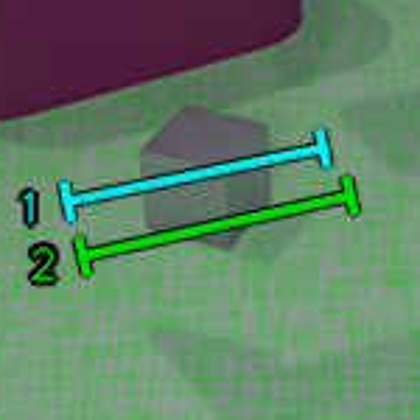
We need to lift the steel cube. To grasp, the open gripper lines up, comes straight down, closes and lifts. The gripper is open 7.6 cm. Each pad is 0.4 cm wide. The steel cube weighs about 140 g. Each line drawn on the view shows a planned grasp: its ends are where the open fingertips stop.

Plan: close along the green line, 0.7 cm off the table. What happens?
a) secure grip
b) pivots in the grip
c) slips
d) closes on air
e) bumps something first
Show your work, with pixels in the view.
Open fingertips: [82, 256] and [350, 195]
Way in: clear.
The fingers overlap it by 1.9 cm from their tips.
They meet a corner or a slope.
That's too steep for friction to hold.
Answer: c
